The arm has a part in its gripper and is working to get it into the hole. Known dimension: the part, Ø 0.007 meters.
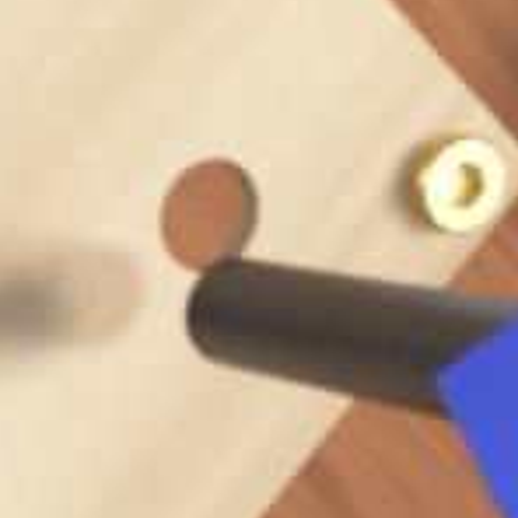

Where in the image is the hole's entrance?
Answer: [209, 215]

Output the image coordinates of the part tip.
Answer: [234, 312]

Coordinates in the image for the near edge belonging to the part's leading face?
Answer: [186, 299]

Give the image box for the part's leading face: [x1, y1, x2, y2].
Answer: [184, 256, 284, 367]

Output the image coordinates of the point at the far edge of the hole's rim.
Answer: [256, 229]

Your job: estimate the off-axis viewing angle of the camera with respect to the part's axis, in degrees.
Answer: 28 deg

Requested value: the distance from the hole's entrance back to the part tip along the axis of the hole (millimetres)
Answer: 9.3 mm

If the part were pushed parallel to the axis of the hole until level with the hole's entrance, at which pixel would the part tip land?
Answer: [157, 288]

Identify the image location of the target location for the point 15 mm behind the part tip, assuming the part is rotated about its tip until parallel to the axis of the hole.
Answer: [375, 355]

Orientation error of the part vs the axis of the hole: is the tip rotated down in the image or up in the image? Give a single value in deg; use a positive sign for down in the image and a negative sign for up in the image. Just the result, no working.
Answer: 3

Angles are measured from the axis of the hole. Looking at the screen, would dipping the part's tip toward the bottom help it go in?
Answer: No

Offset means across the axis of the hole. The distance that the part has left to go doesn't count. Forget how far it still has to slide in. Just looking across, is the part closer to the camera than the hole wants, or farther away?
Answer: closer

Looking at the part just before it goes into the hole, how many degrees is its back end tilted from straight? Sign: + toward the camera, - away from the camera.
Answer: +6°
